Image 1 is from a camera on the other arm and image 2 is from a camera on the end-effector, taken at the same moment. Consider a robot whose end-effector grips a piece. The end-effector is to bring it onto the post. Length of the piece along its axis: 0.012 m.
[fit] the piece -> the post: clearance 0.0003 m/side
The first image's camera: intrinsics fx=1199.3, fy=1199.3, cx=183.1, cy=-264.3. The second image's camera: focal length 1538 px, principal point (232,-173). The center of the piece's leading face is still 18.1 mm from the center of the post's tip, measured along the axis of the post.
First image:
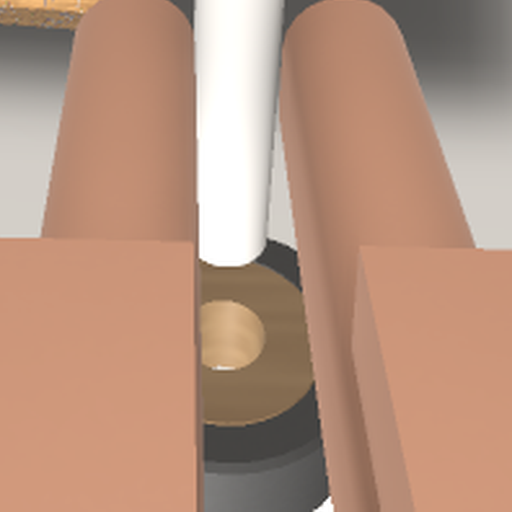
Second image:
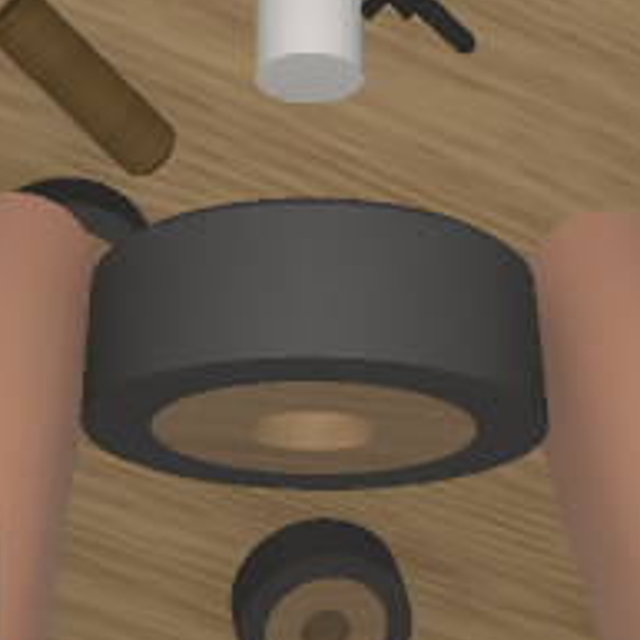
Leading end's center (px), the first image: (224,334)
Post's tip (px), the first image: (226,234)
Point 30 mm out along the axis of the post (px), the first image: (216,409)
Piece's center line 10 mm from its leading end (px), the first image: (221,390)
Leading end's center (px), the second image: (311,282)
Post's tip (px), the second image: (309,78)
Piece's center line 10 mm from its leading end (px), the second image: (312,405)
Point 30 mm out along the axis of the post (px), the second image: (312,423)
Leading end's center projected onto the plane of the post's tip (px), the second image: (309,86)
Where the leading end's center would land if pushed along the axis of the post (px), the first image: (230,225)
